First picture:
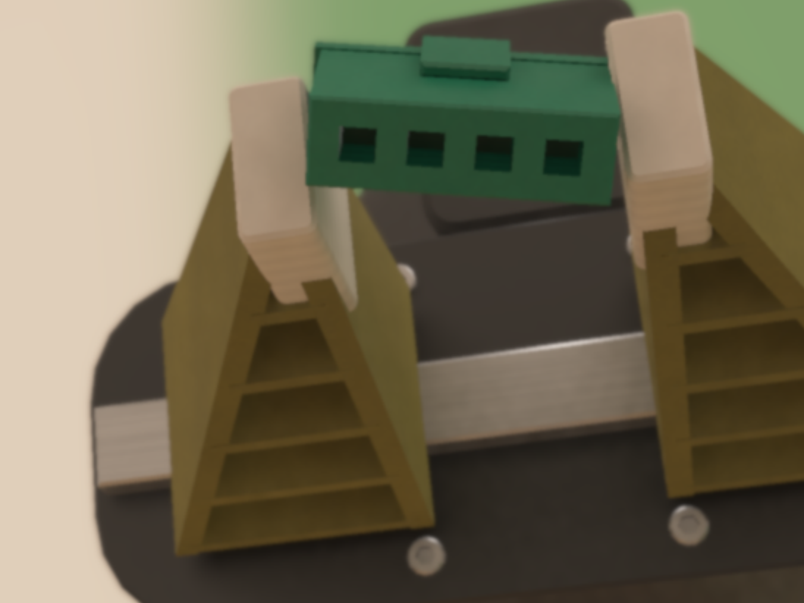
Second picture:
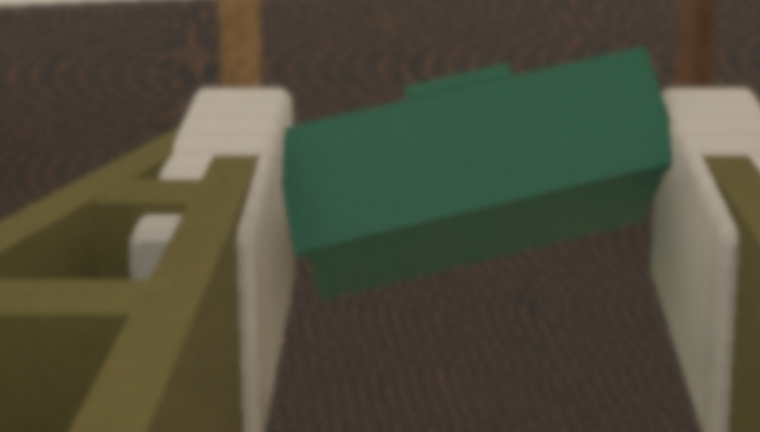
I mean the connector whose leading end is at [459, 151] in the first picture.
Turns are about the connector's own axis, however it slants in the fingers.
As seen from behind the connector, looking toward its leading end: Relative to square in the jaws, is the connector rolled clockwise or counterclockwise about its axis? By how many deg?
13.4 deg counterclockwise
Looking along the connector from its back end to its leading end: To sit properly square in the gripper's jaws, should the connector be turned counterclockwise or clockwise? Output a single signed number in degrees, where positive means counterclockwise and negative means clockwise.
-13.4
